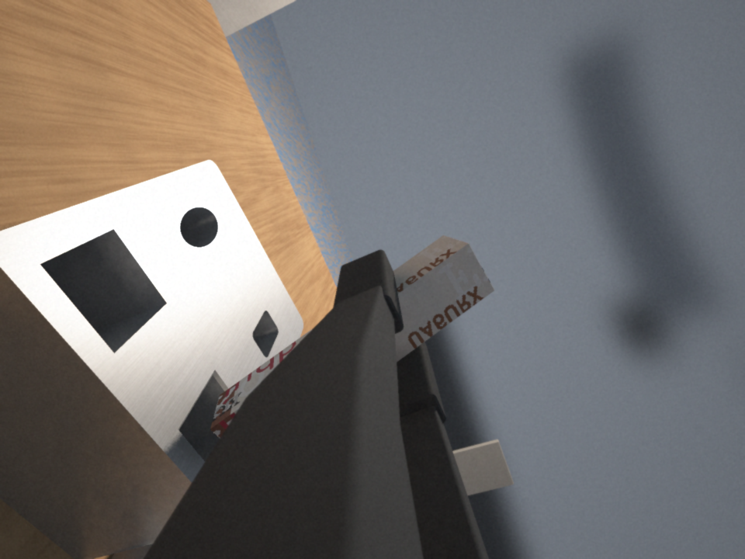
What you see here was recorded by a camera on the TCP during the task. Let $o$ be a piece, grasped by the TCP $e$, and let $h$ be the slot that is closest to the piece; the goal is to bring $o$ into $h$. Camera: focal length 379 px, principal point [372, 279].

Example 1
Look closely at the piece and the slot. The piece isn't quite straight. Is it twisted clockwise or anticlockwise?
clockwise
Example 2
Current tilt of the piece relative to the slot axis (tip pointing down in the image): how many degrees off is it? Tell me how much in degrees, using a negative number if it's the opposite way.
19
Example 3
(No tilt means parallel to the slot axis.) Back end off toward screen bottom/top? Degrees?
Toward screen top, 19°
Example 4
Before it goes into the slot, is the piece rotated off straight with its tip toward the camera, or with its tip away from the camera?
It's rotated with its tip toward the camera.
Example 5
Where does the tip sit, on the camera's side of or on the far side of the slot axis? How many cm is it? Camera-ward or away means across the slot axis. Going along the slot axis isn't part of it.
0.21 cm to the camera's side
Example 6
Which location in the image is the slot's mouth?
[220, 425]
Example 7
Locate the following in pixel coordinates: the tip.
[234, 430]
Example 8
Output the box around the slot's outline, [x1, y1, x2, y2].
[181, 373, 250, 483]
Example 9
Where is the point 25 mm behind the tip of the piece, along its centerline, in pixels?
[305, 378]
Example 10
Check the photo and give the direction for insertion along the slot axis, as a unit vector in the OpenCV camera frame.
[-0.93, 0.33, 0.18]
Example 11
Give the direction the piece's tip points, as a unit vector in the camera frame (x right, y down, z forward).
[-0.81, 0.58, -0.05]
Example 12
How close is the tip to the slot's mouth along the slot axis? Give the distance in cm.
0.55 cm
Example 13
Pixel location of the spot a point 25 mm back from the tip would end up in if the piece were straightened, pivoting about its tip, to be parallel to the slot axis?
[312, 406]
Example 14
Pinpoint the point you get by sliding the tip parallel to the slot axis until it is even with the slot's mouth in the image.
[217, 435]
